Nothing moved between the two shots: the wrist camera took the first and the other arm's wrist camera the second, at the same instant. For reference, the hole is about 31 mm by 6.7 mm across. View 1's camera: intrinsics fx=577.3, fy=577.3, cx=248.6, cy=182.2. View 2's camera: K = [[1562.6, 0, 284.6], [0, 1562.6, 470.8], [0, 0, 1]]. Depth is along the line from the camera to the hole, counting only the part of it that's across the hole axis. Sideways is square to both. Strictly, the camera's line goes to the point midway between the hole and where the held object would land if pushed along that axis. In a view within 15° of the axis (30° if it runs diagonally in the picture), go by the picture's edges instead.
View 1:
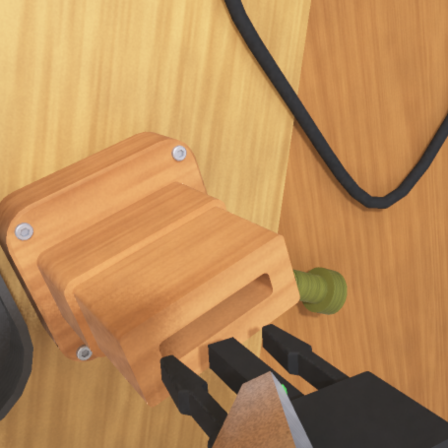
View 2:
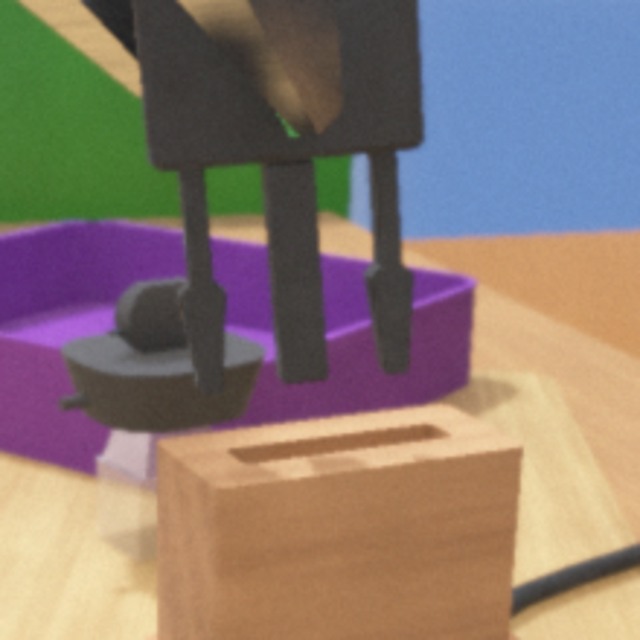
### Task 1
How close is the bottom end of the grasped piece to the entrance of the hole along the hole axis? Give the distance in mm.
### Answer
9 mm
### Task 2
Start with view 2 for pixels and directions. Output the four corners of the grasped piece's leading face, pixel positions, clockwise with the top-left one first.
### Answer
(196, 385), (400, 364), (409, 372), (200, 395)
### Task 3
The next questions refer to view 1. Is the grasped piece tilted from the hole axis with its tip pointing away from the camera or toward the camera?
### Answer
Away
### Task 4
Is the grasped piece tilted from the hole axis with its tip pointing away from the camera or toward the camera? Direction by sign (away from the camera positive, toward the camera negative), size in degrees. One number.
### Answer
+6.2
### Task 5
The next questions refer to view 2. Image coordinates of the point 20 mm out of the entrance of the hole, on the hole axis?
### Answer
(347, 292)
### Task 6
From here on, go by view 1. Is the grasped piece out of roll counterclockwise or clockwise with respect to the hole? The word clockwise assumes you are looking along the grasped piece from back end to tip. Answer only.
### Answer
Clockwise
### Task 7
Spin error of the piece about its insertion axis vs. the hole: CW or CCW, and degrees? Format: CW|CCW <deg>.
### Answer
CW 17.4
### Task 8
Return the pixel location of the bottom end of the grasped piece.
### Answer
(220, 351)
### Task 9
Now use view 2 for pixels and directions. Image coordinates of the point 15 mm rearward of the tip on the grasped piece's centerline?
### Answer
(294, 261)
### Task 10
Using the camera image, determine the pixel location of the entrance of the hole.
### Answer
(341, 442)
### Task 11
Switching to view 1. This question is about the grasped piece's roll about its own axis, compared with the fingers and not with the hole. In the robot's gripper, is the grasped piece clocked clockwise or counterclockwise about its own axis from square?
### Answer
Clockwise
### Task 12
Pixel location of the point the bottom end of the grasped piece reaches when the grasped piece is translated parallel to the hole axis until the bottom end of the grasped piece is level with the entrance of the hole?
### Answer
(197, 333)
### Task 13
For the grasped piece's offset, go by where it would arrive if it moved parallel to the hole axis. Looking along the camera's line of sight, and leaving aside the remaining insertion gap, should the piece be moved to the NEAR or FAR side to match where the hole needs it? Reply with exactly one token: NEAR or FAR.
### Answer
FAR
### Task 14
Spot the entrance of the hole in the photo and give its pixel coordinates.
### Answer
(219, 317)
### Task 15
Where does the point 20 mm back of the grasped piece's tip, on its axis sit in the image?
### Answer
(270, 396)
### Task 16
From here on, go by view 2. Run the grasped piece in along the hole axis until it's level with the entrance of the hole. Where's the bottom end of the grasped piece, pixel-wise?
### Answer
(300, 448)
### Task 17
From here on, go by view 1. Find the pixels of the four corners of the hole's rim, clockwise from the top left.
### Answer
(157, 345), (267, 270), (274, 293), (166, 368)
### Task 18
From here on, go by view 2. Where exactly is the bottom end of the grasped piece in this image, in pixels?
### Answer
(302, 379)
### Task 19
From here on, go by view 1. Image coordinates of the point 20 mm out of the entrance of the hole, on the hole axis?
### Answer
(272, 356)
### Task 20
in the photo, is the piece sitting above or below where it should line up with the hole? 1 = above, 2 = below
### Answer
2
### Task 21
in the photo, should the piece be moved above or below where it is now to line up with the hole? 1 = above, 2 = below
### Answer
1
